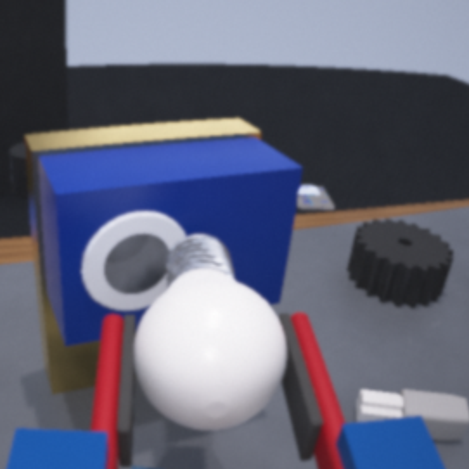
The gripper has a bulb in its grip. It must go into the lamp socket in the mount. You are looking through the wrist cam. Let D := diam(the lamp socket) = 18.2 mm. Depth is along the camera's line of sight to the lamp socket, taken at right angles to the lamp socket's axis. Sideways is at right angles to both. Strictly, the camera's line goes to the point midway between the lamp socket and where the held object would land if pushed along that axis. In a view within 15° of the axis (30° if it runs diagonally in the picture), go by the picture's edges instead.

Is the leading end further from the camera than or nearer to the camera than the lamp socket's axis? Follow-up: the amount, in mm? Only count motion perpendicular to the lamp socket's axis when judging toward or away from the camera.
8 mm further
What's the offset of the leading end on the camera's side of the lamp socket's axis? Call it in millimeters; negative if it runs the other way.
-8
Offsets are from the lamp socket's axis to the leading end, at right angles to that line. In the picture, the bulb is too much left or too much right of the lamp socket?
Too much right
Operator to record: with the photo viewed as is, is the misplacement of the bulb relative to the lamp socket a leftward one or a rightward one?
Rightward
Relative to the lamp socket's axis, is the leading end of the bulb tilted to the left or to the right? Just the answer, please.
right
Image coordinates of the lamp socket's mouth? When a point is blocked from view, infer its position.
[137, 264]
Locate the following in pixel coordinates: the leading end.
[197, 260]
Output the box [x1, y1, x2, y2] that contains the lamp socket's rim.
[103, 233, 170, 294]
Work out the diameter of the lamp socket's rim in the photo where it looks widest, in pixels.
71
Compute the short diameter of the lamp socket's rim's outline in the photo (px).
57
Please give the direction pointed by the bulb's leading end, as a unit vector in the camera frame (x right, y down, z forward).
[0.00, -0.46, 0.89]
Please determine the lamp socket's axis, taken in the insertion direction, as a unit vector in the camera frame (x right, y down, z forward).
[-0.34, -0.43, 0.84]
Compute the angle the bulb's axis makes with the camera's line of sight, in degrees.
33
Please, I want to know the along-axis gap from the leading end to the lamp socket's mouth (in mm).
3
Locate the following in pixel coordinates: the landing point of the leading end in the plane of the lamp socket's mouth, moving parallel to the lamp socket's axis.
[193, 255]
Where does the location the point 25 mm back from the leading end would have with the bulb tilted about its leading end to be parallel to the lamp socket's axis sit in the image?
[242, 314]
